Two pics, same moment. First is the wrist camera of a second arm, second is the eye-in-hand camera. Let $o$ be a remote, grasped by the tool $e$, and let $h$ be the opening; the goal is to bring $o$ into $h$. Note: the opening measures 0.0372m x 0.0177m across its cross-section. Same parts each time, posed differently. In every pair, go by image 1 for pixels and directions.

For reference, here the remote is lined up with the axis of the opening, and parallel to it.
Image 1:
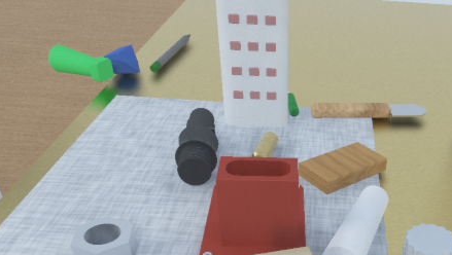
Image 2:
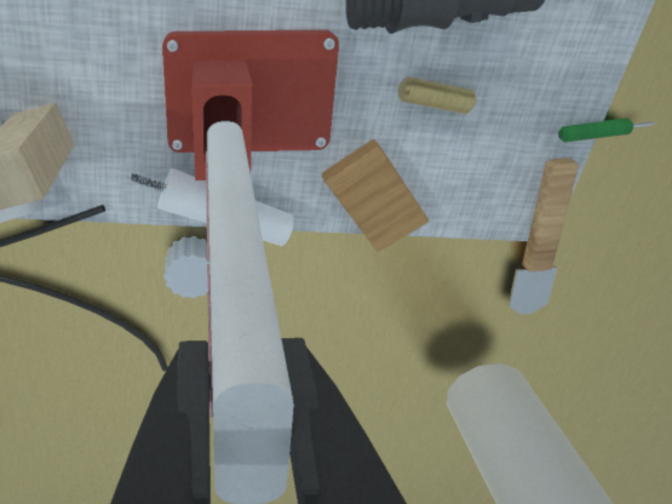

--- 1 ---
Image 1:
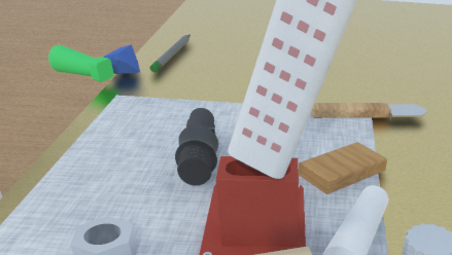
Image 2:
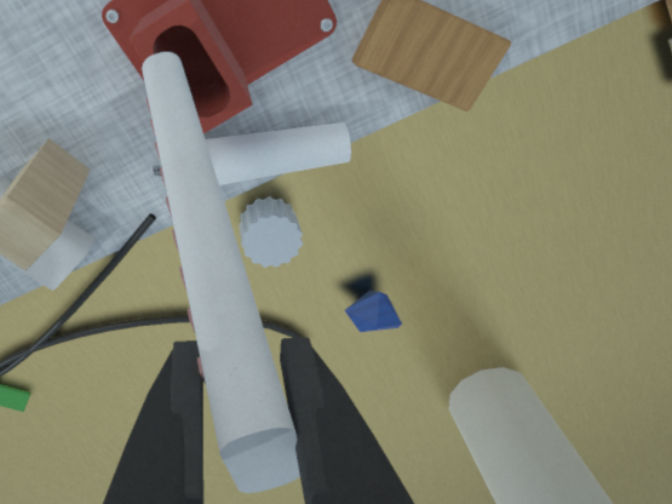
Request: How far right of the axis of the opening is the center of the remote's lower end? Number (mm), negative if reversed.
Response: -1

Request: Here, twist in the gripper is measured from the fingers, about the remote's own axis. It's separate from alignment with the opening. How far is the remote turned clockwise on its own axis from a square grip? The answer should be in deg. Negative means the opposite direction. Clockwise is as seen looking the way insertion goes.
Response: -10.3

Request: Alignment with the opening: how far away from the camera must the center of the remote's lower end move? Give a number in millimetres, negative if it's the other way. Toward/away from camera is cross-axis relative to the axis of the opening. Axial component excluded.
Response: 10

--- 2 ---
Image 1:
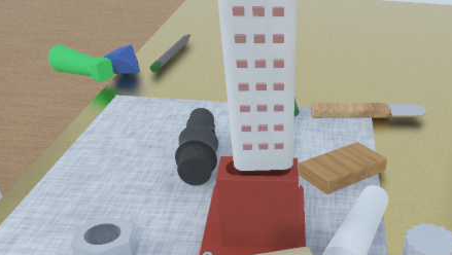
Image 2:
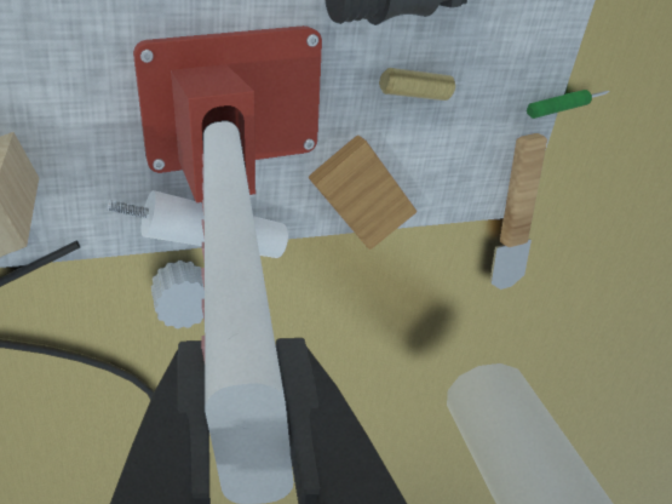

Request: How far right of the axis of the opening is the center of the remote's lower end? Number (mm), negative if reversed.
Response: 3

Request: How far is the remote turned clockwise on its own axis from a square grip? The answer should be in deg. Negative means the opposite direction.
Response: -7.1

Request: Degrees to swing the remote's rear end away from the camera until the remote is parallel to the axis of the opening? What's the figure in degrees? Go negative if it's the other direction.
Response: 11.3

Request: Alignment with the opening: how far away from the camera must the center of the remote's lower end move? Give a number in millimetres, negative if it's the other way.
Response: 1
